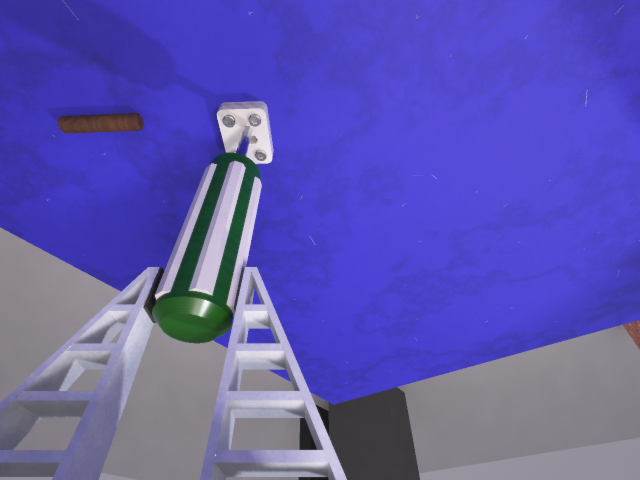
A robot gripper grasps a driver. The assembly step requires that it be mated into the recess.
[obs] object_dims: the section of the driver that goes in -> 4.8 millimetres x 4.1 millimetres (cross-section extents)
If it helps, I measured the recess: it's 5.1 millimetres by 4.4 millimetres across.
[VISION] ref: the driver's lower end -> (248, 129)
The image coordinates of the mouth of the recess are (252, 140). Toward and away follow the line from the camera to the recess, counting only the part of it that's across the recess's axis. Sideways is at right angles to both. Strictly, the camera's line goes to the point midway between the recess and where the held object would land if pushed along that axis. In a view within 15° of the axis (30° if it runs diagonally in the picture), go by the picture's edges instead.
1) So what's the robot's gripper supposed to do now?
Move the driver 3 mm to the right and 7 mm further from the camera. Then push it straight in.
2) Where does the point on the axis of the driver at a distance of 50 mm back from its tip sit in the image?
(229, 193)
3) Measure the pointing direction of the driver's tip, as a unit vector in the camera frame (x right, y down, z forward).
[0.00, -0.71, 0.71]
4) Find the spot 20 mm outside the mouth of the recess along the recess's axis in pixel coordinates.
(247, 162)
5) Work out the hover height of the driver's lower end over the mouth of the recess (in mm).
4 mm
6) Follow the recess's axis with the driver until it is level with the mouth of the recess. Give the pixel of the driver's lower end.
(249, 126)
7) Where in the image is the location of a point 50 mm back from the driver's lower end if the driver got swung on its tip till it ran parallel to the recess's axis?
(231, 193)
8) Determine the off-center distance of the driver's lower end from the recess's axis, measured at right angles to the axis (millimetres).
8 mm
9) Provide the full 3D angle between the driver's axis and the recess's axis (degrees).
0.7 deg
